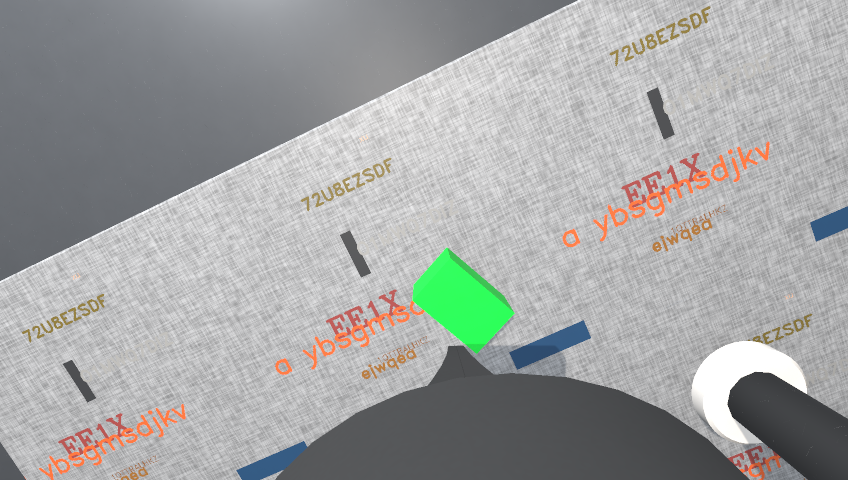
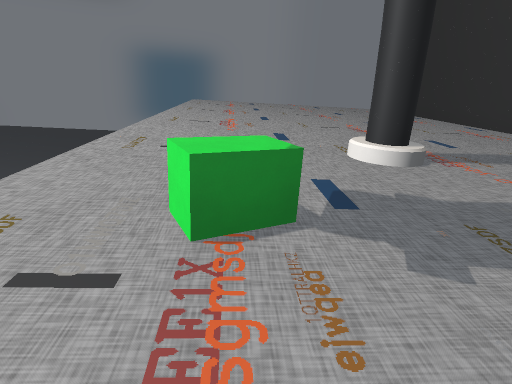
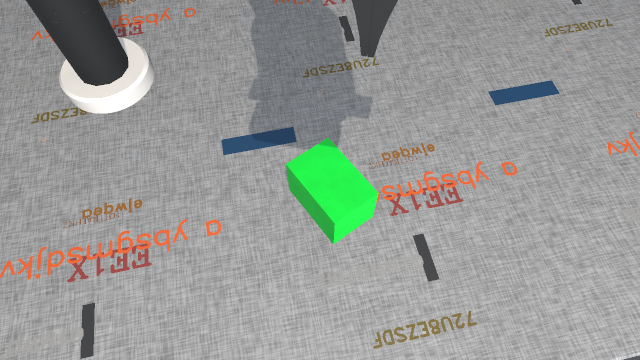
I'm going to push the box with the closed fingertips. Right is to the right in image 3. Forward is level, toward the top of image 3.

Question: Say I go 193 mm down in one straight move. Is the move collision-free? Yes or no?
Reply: Yes
